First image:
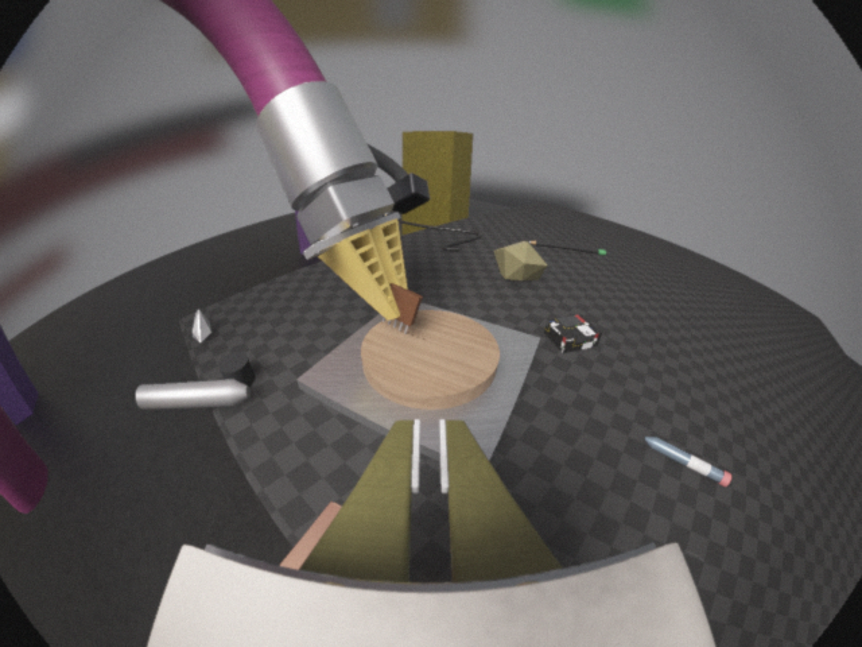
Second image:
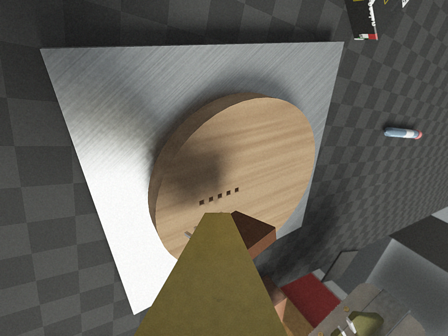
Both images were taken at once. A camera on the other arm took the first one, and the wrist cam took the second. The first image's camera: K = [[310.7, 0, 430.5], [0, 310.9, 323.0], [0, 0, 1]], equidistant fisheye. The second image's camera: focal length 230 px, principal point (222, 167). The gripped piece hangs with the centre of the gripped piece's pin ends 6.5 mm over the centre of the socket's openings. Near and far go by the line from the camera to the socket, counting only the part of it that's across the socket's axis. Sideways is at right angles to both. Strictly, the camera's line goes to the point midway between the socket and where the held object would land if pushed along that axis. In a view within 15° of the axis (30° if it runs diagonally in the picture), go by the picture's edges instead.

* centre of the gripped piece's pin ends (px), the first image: (394, 327)
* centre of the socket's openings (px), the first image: (412, 334)
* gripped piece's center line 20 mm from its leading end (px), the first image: (401, 304)
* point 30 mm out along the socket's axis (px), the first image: (412, 300)
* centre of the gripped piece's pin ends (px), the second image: (204, 222)
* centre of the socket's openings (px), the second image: (220, 195)
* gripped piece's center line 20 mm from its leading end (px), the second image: (233, 239)
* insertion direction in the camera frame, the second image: [-0.51, -0.43, 0.74]
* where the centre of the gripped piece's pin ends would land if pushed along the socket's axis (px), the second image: (198, 214)
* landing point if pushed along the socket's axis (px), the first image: (394, 334)

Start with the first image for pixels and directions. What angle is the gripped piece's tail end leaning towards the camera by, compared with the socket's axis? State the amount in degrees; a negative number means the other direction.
-6

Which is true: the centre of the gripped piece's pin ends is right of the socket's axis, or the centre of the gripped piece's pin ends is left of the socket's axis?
left

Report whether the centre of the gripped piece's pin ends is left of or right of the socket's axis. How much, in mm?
14 mm left

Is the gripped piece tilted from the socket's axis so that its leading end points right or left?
left

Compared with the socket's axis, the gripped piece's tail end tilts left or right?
right

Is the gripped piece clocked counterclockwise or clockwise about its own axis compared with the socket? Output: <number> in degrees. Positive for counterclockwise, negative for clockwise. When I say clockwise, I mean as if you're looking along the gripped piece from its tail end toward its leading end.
0

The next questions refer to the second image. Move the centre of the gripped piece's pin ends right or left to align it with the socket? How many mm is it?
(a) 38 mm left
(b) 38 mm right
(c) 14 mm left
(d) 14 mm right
d
